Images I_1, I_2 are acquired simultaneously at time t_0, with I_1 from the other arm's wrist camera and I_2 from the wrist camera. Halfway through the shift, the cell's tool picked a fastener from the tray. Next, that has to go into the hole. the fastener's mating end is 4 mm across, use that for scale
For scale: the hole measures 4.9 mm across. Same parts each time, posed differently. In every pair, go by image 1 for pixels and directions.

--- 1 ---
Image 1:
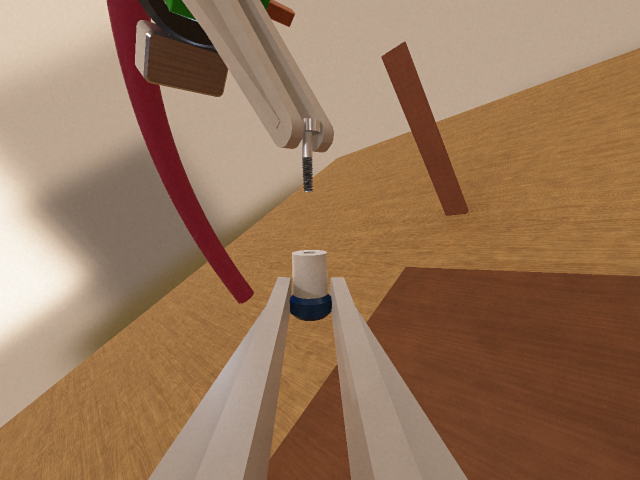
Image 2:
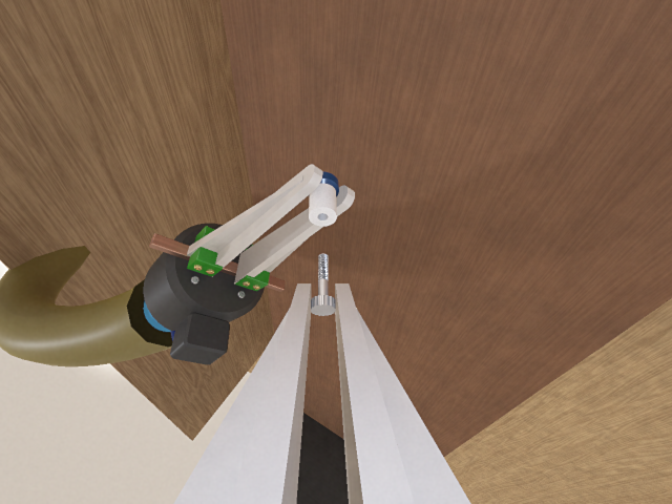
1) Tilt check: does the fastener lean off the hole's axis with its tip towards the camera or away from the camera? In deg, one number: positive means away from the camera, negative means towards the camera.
0
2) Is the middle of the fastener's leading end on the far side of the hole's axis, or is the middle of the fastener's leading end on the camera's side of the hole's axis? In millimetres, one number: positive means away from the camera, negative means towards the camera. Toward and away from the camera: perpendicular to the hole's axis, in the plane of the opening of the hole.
0
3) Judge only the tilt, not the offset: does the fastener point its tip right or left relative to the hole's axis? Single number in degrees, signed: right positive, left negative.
0
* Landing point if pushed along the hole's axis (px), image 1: (309, 252)

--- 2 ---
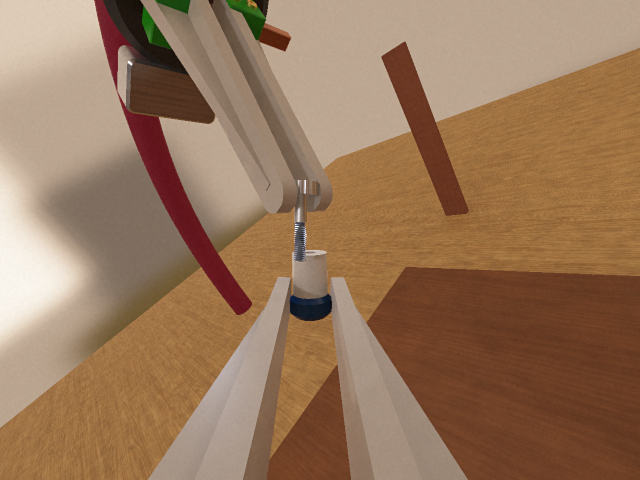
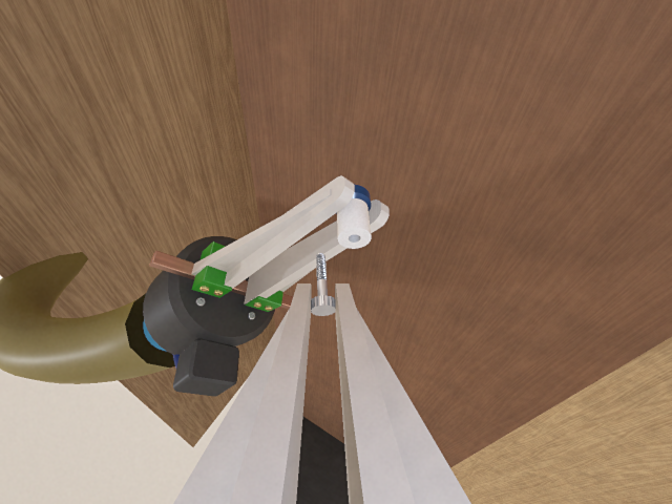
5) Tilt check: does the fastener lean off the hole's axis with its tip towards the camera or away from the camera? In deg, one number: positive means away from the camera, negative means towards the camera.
-1
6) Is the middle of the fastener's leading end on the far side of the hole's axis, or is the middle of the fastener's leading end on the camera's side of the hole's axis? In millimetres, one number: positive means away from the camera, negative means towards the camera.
-17
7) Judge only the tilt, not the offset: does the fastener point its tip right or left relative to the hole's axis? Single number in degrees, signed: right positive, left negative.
-3
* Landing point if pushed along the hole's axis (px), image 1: (299, 261)
